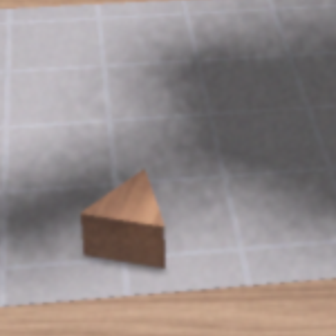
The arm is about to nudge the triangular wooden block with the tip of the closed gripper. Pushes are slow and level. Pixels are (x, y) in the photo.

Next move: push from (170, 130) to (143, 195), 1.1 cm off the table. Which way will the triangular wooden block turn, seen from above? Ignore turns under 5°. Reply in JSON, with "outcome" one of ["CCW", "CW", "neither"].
{"outcome": "neither"}
